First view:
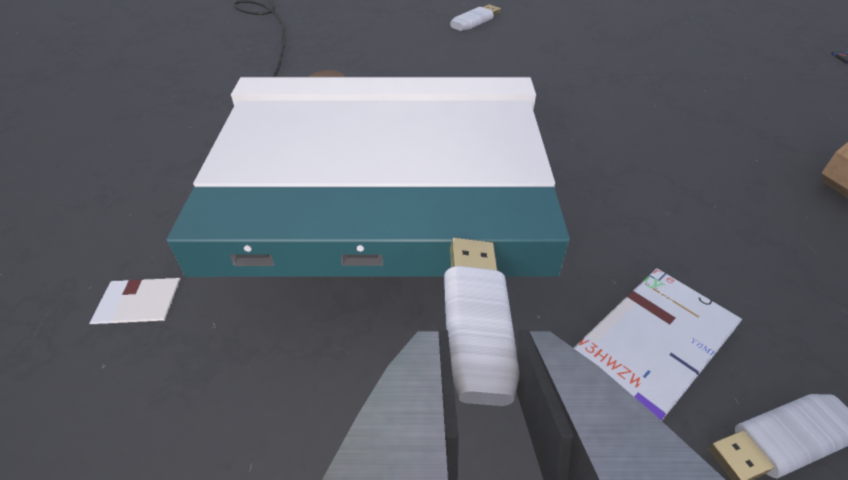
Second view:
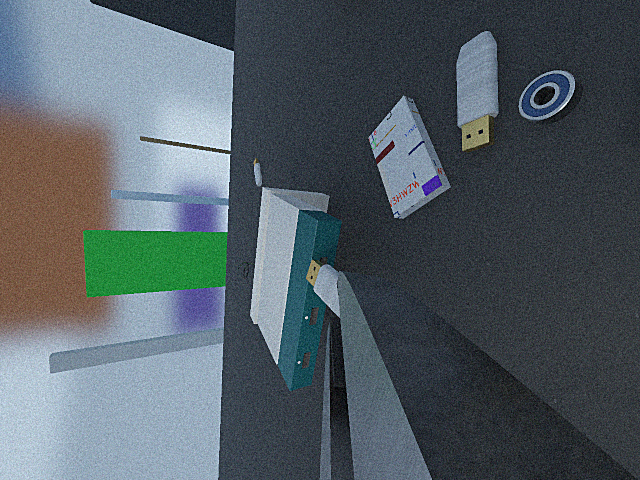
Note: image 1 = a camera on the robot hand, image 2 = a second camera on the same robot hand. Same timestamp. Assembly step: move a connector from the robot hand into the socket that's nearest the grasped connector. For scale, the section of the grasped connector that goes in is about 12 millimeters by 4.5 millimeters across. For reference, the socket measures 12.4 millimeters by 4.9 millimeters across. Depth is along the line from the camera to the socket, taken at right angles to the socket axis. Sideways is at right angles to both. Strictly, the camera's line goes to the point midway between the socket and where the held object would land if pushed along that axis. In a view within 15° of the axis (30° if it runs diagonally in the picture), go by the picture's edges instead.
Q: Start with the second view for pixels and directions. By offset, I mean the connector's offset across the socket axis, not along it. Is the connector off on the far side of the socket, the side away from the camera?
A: No
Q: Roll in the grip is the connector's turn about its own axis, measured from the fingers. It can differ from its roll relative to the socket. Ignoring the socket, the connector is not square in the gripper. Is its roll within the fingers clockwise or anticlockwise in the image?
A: Clockwise
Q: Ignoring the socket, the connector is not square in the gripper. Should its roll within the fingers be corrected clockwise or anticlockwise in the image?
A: Anticlockwise
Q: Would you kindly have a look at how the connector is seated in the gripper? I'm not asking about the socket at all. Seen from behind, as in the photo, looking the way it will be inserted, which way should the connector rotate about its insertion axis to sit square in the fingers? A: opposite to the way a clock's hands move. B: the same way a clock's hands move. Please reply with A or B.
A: A
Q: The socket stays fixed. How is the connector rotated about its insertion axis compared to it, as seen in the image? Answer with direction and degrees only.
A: clockwise 9.9 degrees
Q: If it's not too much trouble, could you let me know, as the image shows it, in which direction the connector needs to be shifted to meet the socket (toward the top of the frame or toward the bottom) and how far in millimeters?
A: Toward the top of the frame, 5 mm
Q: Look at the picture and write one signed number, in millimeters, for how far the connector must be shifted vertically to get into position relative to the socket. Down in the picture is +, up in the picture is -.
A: -5 mm
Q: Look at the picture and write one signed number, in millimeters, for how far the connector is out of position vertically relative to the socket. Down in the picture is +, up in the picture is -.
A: +5 mm
